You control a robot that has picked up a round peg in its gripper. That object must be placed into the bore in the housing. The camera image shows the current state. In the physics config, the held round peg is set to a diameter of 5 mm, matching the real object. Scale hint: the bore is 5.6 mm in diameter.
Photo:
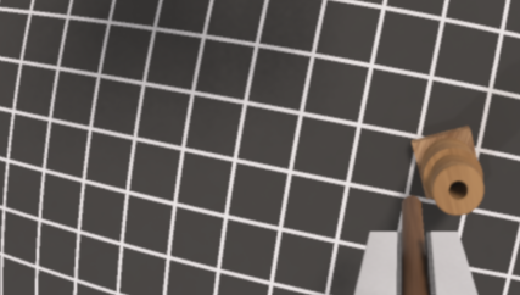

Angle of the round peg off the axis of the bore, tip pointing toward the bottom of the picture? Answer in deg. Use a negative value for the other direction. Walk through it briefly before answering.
Tip at (411, 203)
30 mm back along its center line: (413, 250)
If it were straight, that would be at (413, 240)
The difference has a component of 9.5 px toward the bottom of the picture
At about 4.48 px/mm, that's 9.5 / 4.48 = 2.1 mm
Its rear end leans asin(2.1 / 30) = 4° that way, so its tip points toward the top of the picture
Answer: -4
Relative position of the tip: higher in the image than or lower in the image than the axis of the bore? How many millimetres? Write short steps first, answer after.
Tip at (411, 203), bore at (458, 190)
Gap along the axis ≈ 18.8 mm
Pushed straight in, it lands at (410, 187)
Its miss has a component of 3.6 px toward the top of the picture
Scale that way ≈ 3.33 px/mm
Offset = 3.6 / 3.33 = 1.1 mm
Answer: Higher, 1.1 mm
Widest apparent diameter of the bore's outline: 19 px
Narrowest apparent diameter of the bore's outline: 18 px
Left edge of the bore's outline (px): (449, 190)
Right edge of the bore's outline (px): (467, 190)
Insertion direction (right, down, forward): [0.00, -0.21, 0.98]
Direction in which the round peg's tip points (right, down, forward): [0.00, -0.28, 0.96]
